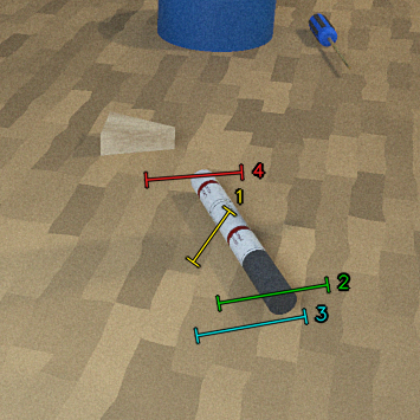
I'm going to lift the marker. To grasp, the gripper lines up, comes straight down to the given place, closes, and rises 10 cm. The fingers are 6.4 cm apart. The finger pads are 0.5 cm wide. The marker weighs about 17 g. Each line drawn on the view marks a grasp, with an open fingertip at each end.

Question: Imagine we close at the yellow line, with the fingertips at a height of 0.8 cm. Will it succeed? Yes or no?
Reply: No
